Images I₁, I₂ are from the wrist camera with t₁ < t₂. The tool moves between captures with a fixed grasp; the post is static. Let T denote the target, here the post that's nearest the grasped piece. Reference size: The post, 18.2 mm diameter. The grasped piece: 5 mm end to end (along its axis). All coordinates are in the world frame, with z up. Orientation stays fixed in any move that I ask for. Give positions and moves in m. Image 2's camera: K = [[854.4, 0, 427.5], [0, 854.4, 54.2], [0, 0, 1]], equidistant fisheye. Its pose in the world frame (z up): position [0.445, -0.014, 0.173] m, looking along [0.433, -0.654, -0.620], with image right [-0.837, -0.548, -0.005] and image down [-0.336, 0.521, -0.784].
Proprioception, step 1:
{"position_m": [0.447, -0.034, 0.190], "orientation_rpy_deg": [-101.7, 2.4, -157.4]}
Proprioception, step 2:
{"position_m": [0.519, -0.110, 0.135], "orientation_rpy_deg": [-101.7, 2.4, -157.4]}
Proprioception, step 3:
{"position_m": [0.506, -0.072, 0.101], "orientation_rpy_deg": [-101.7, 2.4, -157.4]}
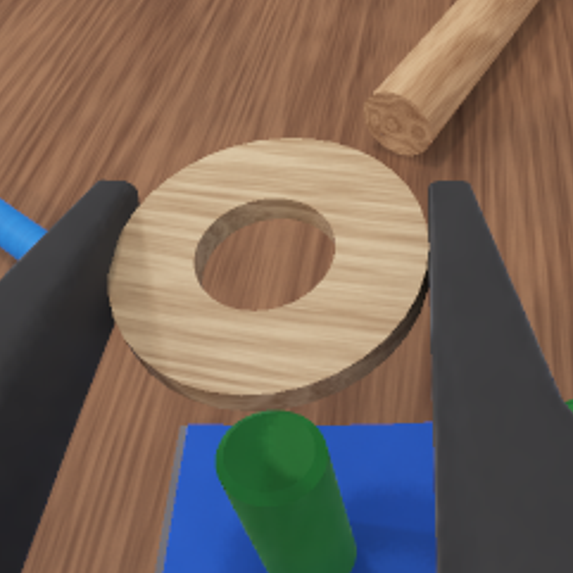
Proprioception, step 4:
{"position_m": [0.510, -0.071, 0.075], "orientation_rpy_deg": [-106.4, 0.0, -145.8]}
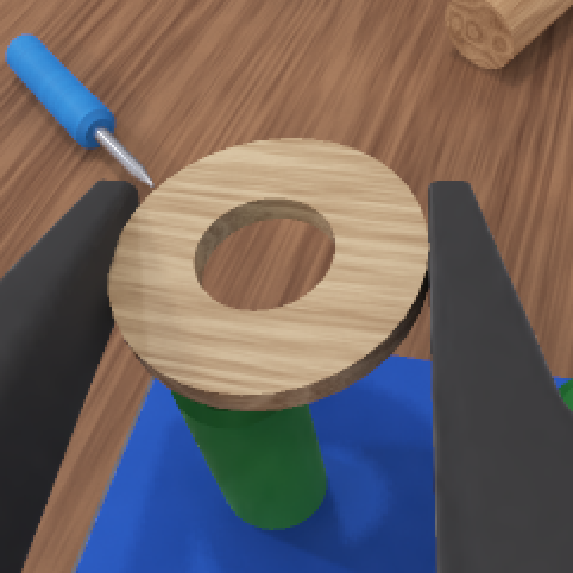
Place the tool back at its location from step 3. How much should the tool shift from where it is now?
[-0.004, -0.001, 0.026]
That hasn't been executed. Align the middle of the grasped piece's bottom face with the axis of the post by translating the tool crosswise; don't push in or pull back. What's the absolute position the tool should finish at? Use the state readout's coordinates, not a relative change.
[0.507, -0.058, 0.075]
